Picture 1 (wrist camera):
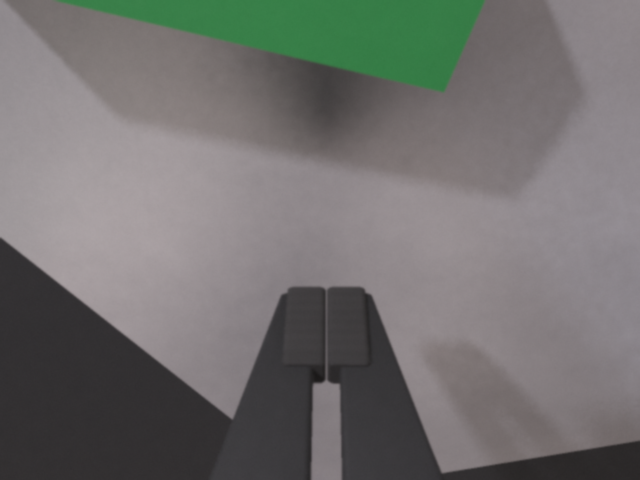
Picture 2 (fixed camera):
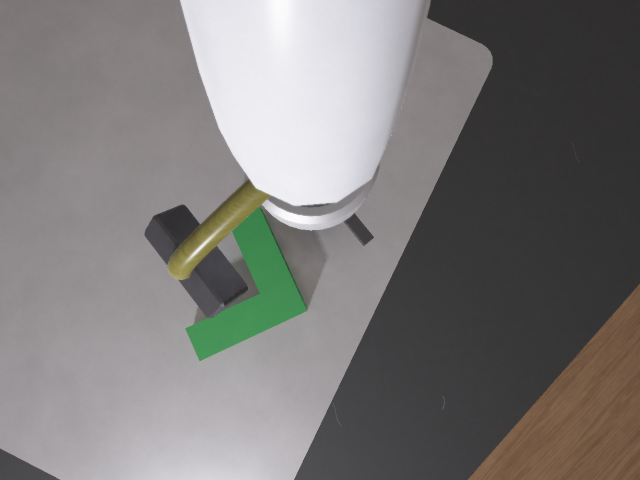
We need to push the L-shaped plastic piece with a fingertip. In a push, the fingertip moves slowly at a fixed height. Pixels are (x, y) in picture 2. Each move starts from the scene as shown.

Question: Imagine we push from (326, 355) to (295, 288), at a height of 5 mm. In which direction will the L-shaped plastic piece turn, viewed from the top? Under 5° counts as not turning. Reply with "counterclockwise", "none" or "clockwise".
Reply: counterclockwise

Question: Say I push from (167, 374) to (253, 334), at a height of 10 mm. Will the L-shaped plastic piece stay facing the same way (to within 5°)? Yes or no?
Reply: No

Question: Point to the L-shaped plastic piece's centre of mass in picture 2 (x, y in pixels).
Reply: (253, 290)

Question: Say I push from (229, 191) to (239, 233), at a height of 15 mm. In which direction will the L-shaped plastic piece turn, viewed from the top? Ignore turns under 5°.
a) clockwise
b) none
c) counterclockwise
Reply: b

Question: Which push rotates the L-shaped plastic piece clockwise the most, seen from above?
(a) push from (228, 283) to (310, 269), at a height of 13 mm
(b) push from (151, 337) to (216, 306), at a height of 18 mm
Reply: (a)

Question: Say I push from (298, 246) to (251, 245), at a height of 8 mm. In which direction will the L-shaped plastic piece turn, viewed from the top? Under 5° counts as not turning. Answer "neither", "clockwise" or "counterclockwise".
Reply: counterclockwise

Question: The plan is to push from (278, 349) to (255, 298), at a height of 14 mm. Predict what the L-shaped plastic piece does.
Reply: It slides along with almost no turn.

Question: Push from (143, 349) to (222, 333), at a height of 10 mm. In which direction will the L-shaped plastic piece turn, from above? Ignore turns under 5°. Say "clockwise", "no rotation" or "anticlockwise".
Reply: anticlockwise

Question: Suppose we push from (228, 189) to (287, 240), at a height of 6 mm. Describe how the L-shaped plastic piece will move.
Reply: It slides, and turns clockwise by about 30° (seen from above).

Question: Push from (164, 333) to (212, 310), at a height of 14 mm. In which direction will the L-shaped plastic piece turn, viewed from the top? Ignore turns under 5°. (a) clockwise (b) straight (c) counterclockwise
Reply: b

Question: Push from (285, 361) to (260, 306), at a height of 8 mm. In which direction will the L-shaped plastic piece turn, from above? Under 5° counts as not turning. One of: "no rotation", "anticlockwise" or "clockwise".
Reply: no rotation
